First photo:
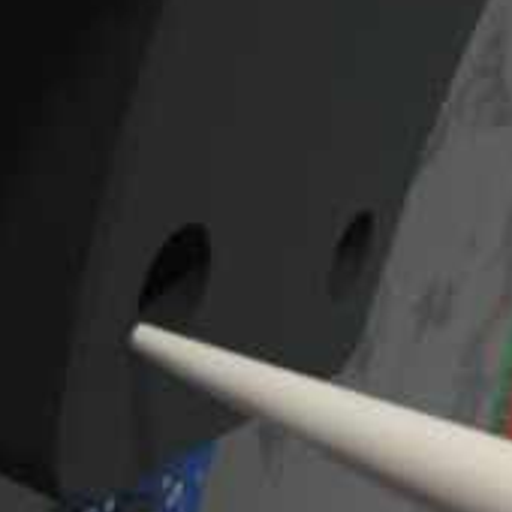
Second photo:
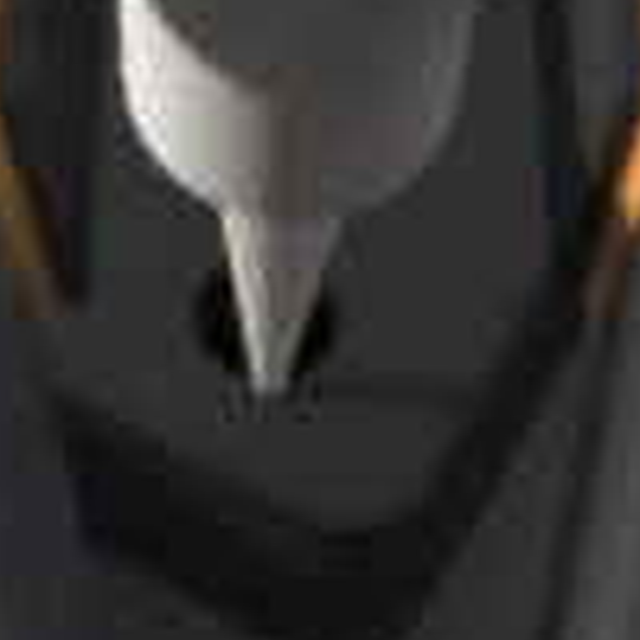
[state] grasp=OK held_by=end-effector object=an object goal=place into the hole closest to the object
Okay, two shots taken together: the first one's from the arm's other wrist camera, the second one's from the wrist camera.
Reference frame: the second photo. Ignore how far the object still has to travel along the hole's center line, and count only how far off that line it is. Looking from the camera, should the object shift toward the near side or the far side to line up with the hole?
Far side

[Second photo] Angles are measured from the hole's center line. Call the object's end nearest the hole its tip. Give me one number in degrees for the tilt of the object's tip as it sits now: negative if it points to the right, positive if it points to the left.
+3°

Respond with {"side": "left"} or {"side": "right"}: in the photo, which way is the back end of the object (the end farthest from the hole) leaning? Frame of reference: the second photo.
{"side": "right"}
